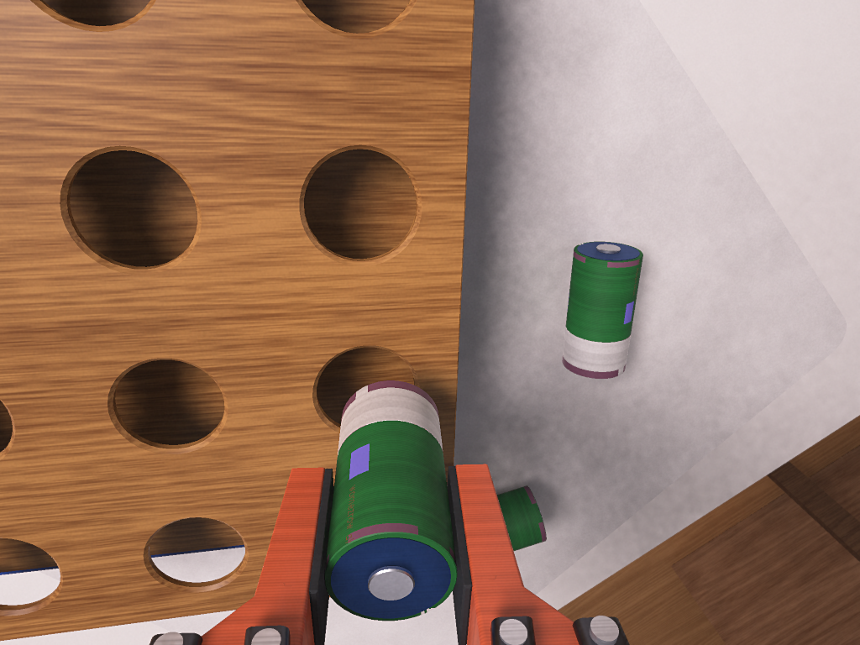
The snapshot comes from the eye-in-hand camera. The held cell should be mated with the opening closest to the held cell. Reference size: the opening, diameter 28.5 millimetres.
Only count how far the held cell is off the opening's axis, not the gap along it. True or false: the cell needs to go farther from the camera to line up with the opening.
False
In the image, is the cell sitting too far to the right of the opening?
Yes
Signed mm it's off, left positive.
-5.1 mm
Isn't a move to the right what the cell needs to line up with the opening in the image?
No
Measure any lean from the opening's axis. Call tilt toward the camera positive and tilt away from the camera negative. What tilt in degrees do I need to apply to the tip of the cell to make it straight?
-4°
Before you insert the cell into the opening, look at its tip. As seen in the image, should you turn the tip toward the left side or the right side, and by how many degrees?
The left side, 7 degrees
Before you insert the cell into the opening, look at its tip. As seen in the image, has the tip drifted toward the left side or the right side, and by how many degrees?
The right side, 7 degrees
